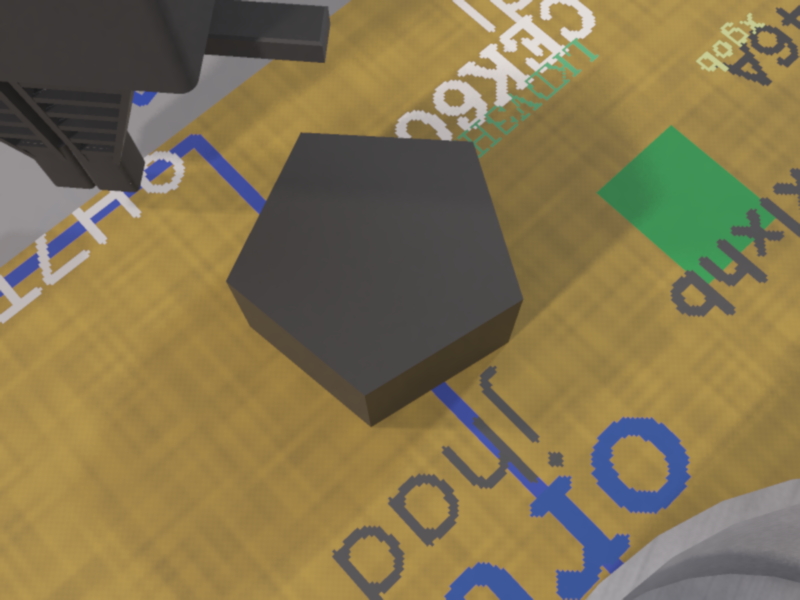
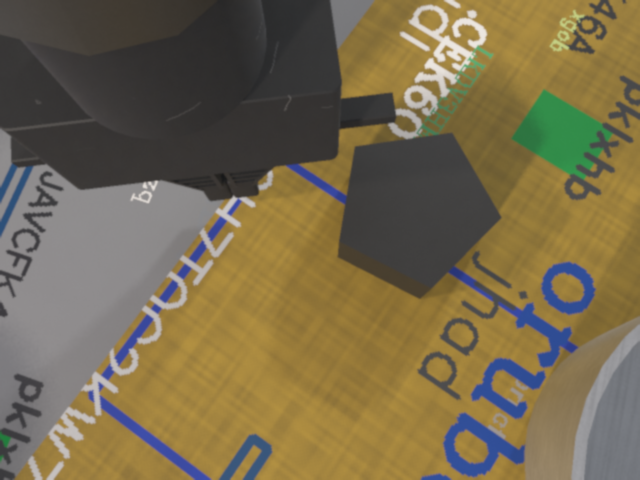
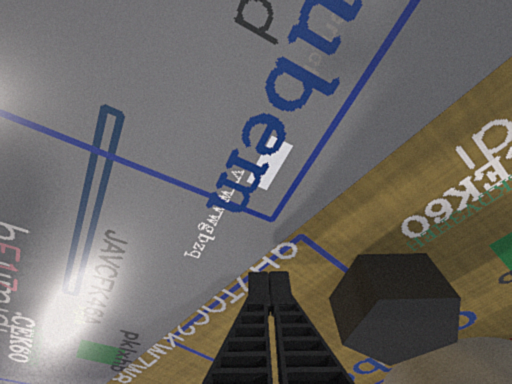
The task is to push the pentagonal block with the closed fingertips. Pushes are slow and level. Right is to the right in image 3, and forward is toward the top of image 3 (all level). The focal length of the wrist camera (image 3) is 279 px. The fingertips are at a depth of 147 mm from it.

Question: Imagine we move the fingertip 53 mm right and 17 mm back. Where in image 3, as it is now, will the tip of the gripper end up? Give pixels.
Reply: (360, 296)

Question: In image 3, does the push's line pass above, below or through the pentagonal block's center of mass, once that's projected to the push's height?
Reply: Through it

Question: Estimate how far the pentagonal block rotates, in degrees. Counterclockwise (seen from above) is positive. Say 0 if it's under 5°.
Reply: 0
